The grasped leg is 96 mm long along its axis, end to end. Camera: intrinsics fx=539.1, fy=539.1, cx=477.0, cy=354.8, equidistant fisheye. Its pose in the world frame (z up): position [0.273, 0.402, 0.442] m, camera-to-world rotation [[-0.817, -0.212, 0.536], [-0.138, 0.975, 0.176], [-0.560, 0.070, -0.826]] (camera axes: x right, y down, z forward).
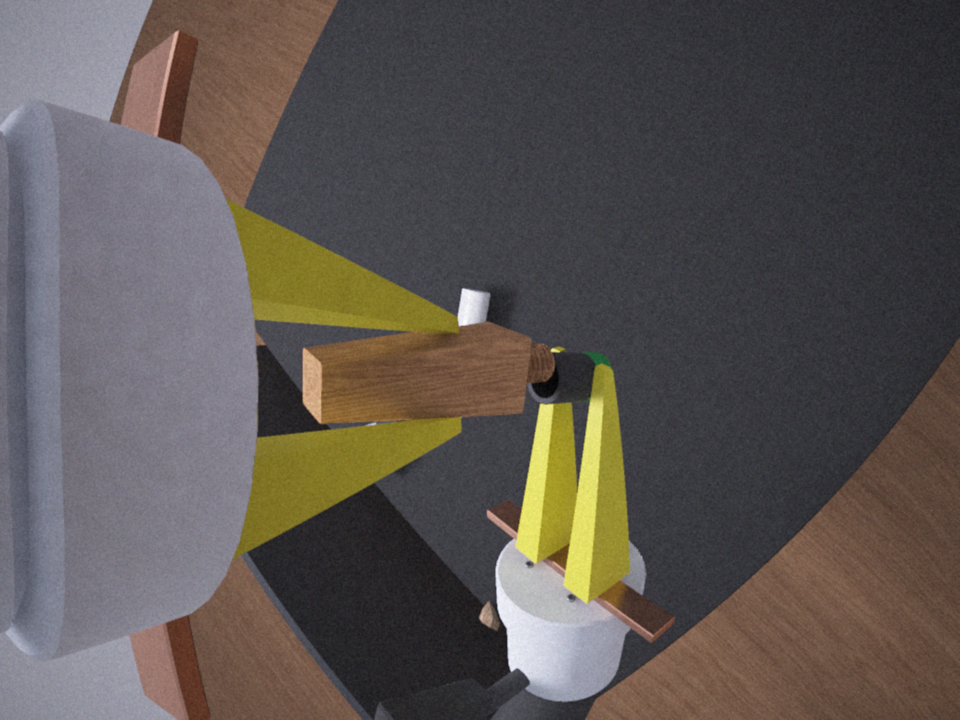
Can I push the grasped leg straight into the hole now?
No. Tilt the grasped leg's back end 4° toward the top of the picture and 3° to the near side, pivoting on its tip. Shift the grasped leg 7 mm toward the bottom of the picture. Then push it straight in.
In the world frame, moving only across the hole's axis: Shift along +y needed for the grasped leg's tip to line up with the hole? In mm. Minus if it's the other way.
6
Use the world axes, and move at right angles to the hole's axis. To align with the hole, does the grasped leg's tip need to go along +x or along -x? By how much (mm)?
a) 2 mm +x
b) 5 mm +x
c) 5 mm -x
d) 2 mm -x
d
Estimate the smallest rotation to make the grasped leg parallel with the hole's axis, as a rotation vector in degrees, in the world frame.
[4, -2, -1]
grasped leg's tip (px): (542, 362)
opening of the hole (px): (544, 378)
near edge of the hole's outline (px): (558, 378)
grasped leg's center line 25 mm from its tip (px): (493, 367)
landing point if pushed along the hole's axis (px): (544, 362)
